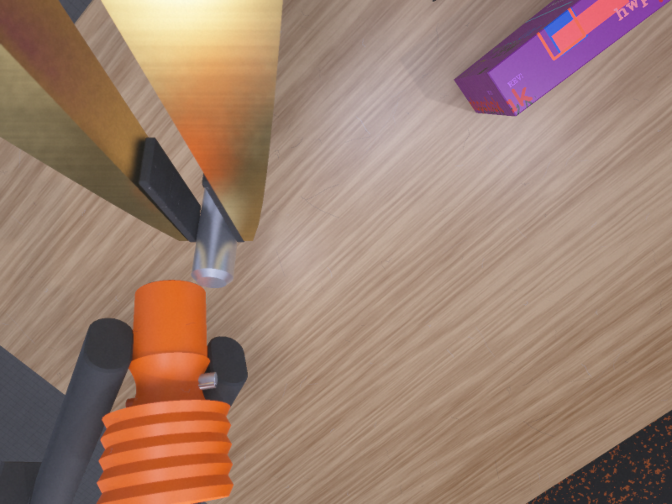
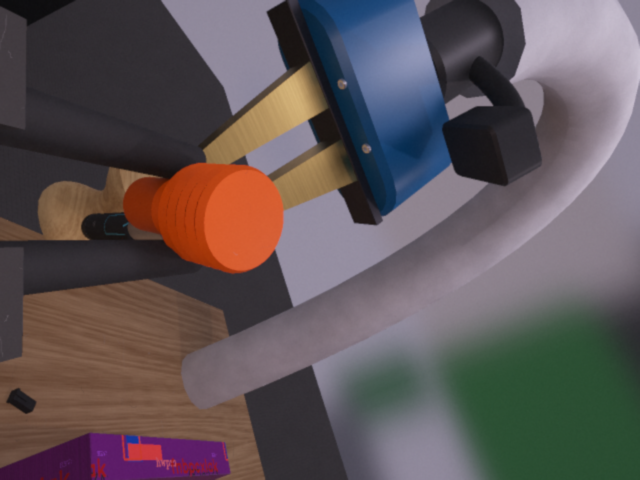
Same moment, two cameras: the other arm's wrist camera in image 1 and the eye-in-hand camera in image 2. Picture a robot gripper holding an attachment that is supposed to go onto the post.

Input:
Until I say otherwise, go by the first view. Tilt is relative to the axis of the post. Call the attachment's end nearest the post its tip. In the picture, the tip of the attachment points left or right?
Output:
left
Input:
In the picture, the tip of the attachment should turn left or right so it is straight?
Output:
right
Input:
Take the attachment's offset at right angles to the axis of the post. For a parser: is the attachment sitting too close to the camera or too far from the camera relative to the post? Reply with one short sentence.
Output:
It is too far from the camera.
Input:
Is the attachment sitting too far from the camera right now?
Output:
Yes
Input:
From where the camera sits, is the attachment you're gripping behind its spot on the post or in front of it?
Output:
Behind
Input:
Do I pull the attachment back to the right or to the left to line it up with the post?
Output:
right
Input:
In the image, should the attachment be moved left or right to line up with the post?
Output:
Right
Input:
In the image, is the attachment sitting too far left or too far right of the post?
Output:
Left
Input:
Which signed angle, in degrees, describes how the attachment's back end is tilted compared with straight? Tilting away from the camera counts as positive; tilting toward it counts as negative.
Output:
-4°
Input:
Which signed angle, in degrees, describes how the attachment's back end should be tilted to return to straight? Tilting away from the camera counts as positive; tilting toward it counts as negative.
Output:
+4°
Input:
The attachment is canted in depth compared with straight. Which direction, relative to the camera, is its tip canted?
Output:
Away from the camera
